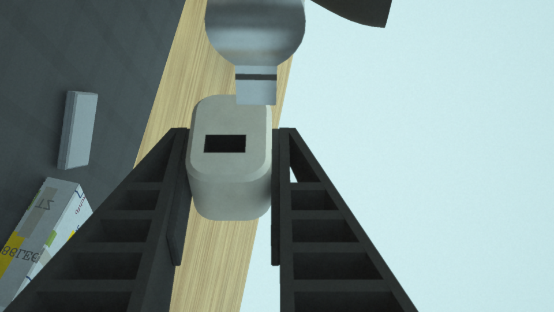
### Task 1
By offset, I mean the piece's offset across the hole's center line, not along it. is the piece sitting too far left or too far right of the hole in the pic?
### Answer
too far right

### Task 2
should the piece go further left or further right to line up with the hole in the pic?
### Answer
further left

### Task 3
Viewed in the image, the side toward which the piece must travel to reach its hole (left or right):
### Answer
Left

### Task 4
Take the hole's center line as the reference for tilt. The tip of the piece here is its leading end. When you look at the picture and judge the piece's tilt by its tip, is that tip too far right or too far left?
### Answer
The tip is too far left.

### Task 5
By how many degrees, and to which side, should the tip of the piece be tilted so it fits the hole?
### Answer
2° to the right

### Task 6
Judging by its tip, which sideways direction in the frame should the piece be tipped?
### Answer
Right

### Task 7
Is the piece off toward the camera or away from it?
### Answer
away

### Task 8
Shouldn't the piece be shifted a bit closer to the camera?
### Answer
Yes

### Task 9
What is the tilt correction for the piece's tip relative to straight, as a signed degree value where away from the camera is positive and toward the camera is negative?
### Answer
+5°

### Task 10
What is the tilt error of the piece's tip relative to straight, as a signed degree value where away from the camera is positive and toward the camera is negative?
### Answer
-5°

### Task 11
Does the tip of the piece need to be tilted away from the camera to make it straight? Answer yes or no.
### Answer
yes
